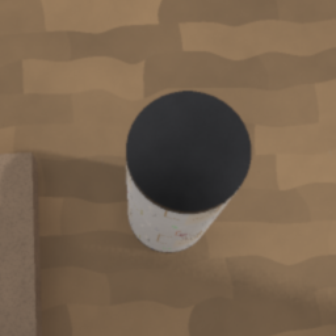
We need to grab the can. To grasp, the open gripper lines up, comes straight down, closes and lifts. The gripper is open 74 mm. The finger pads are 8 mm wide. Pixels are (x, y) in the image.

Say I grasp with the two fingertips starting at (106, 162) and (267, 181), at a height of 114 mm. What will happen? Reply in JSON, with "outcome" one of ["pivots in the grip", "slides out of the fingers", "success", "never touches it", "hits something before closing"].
{"outcome": "success"}
